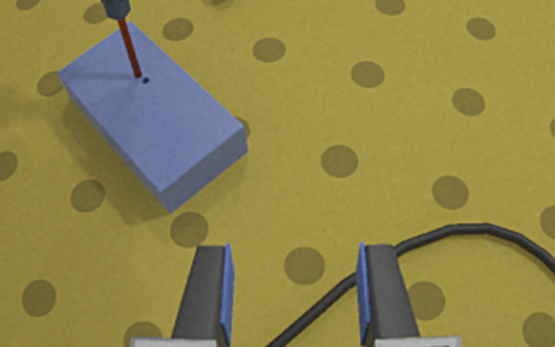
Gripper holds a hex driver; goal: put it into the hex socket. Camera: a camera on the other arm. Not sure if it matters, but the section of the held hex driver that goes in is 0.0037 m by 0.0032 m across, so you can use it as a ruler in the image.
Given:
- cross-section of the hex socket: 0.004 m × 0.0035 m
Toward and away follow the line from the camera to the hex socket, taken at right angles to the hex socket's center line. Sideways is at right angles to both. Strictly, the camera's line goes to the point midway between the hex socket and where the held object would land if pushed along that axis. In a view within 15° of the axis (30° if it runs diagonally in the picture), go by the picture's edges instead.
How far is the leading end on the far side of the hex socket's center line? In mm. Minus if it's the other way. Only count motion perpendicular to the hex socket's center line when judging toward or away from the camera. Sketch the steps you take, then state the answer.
Leading end at [138, 76], hex socket at [145, 80]
Gap along the axis ≈ 0.5 mm
Pushed straight in, it lands at [138, 77]
Its miss has a component of 5.3 px away from the camera
Scale that way ≈ 1.64 px/mm
Offset = 5.3 / 1.64 = 3.2 mm
Answer: 3.2
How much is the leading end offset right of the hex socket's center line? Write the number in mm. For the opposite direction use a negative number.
-2.2
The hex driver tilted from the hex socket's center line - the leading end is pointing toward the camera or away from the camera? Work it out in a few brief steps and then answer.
Leading end at [138, 76]
30 mm back along its center line: [121, 21]
If it were straight, that would be at [122, 33]
The difference has a component of 13.5 px away from the camera
At about 1.61 px/mm, that's 13.5 / 1.61 = 8.4 mm
Its top leans asin(8.4 / 30) = 16° that way, so its leading end points toward the camera
Answer: Toward
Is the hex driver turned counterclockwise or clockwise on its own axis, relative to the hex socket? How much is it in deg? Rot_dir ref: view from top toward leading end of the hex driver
Unclear from this view: somewhere between 27 degrees clockwise and 27 degrees counterclockwise. I'd look again from closer, or from another side.
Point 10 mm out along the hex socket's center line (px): [140, 66]
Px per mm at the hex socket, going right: 2.2
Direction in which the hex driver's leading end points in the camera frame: [0.09, 0.69, 0.72]
